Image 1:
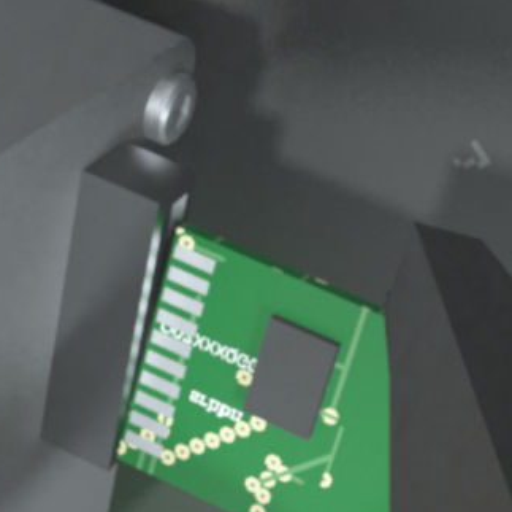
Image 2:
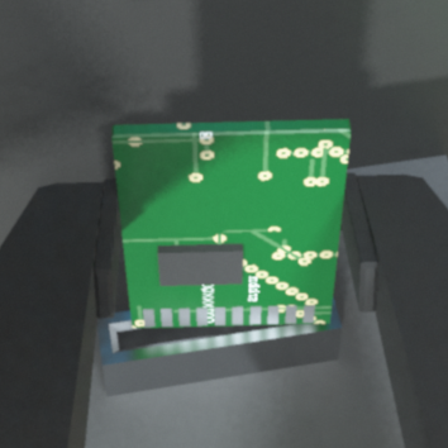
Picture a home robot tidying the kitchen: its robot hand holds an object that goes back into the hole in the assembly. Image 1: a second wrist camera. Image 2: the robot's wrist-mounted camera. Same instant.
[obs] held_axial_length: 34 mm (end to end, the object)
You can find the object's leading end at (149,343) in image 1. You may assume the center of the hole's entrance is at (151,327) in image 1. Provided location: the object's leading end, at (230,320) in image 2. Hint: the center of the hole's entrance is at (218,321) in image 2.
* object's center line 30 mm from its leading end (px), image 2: (231,151)
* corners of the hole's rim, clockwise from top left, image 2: (115,328), (315,297), (320,315), (118,346)

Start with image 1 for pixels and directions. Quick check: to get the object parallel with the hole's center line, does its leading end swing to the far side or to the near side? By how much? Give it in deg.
0 deg
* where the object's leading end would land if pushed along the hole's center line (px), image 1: (147,342)

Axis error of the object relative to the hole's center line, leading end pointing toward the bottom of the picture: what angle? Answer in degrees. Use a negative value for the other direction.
0

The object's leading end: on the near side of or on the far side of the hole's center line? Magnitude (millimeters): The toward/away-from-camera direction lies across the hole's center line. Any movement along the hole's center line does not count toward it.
far side, 0.7 mm

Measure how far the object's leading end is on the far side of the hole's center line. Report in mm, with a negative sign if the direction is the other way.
0.7
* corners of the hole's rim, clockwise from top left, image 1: (167,215), (181,204), (137,427), (123,441)

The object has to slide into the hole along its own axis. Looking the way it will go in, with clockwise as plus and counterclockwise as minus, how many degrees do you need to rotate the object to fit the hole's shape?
-9°
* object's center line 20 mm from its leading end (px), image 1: (362,440)
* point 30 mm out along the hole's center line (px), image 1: (479,475)
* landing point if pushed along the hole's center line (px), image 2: (230,321)
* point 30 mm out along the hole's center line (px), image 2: (216,153)
